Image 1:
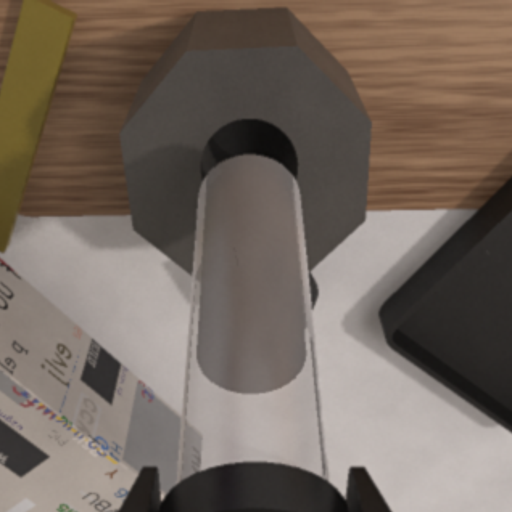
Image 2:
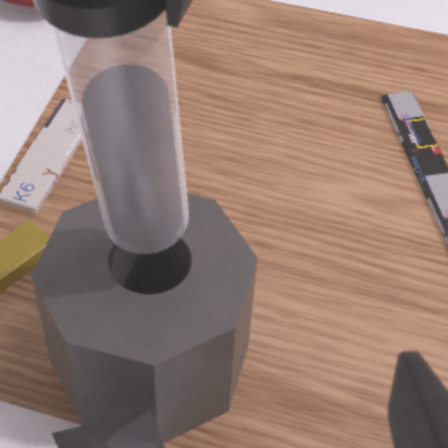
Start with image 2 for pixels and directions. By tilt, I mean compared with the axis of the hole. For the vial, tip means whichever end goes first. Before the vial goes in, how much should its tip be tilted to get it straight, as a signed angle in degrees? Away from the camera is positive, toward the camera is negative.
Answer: -9°
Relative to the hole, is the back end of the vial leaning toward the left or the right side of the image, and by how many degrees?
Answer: Toward the left side, 4 degrees
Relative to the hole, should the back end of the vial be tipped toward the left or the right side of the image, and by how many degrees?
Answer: Toward the right side, 4 degrees
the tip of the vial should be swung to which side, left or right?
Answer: left
